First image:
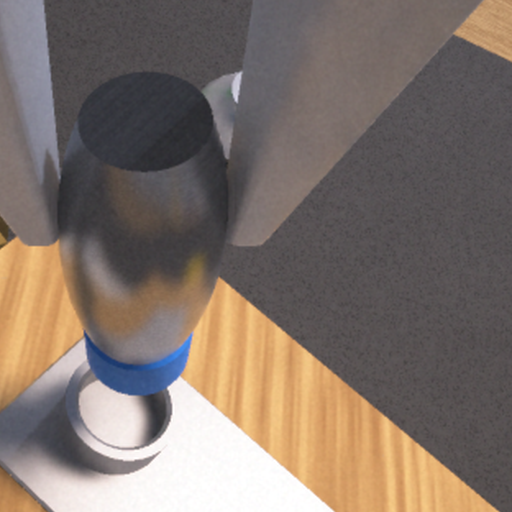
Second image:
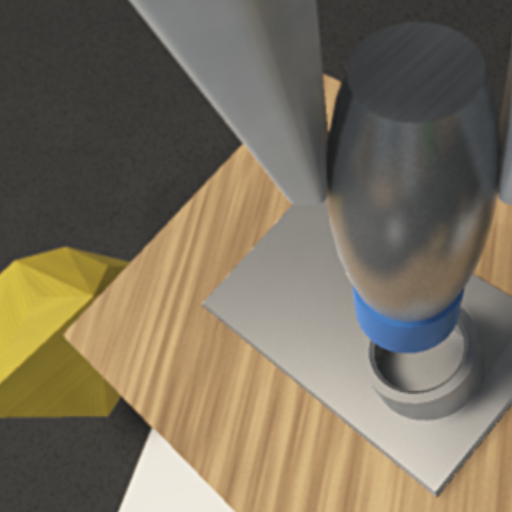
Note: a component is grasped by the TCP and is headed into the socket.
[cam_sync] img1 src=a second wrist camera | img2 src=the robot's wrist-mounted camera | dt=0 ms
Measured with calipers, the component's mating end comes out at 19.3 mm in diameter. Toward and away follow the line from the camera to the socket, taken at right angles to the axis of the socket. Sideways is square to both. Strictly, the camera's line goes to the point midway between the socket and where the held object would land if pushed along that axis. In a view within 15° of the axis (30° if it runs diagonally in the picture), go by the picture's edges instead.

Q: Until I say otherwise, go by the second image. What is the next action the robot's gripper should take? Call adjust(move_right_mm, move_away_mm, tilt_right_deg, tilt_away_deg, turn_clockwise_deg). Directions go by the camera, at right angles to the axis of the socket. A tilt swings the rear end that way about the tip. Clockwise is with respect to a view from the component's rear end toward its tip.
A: adjust(-1.5, 2.6, -12, 5, 0)
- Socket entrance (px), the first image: (124,403)
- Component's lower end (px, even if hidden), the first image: (137,351)
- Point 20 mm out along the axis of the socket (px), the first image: (147,363)
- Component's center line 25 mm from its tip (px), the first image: (139,276)
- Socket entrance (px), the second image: (417,346)
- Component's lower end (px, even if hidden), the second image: (407,308)
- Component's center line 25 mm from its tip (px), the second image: (410,230)
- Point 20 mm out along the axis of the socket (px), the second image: (396,303)
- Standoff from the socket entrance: 21 mm
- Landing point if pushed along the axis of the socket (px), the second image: (428,353)
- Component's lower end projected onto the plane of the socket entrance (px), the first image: (114,394)
